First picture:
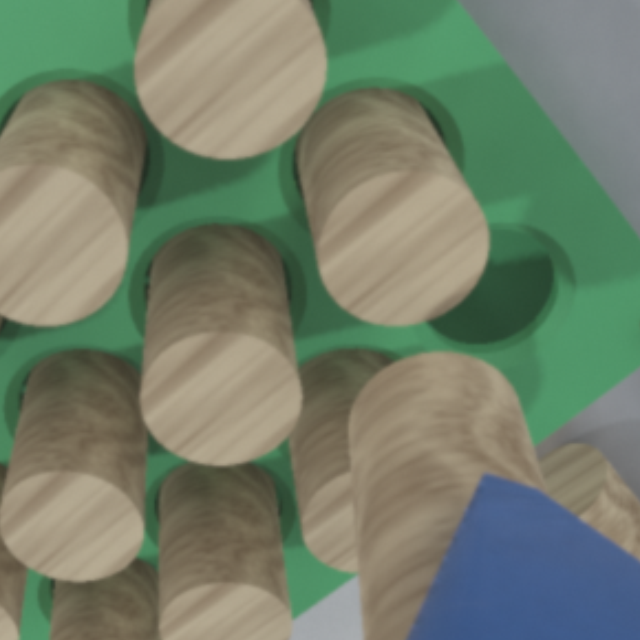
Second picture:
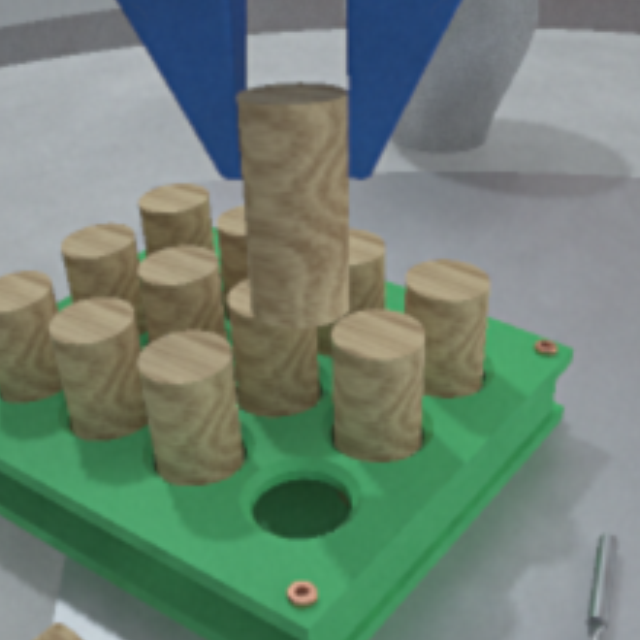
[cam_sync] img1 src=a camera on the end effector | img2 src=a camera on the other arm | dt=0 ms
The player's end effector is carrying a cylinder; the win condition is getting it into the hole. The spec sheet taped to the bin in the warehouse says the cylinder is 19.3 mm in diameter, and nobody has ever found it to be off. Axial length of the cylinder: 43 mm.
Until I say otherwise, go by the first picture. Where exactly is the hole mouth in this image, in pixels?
(494, 299)
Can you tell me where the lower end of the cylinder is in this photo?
(435, 426)
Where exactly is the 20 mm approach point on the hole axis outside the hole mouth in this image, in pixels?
(533, 375)
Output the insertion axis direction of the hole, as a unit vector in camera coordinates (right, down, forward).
[-0.24, -0.51, 0.82]
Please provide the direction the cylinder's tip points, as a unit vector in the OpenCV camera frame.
[-0.15, -0.49, 0.86]
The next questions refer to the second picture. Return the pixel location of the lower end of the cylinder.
(300, 306)
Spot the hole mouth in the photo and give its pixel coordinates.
(300, 496)
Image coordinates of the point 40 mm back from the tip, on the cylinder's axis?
(293, 108)
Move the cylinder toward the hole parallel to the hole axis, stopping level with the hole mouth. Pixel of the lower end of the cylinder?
(307, 443)
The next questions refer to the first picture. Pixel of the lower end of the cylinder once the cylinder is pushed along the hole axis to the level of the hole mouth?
(384, 276)
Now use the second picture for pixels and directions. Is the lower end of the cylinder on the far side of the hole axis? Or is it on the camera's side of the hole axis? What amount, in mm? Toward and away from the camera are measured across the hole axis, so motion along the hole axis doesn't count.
far side, 17.0 mm
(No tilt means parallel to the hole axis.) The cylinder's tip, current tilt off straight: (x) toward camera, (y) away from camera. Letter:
x
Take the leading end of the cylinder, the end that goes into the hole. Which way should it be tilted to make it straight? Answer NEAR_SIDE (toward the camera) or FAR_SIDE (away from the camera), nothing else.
FAR_SIDE
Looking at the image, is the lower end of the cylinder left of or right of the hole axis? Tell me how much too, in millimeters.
right, 2.0 mm
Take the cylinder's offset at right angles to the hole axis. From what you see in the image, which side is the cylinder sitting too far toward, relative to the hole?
The right
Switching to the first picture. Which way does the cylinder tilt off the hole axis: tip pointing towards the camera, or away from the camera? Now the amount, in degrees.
away, 4 degrees
